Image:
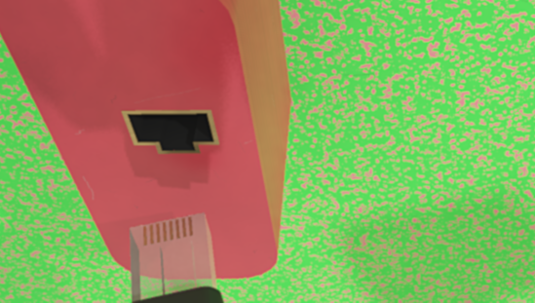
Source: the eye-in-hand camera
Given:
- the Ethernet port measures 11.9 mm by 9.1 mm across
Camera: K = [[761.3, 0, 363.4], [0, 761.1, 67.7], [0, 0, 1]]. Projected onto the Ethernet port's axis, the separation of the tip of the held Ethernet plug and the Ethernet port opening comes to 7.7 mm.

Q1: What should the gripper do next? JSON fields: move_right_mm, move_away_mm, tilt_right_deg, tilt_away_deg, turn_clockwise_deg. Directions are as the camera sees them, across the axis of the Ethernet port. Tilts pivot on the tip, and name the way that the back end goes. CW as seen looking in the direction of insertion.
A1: {"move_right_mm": -3.1, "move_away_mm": -16.3, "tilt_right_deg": -13, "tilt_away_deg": 5, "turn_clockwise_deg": 0}
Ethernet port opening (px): [171, 127]
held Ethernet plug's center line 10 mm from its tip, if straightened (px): [159, 288]
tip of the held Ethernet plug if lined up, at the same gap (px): [162, 169]
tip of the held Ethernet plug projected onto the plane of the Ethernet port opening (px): [179, 190]
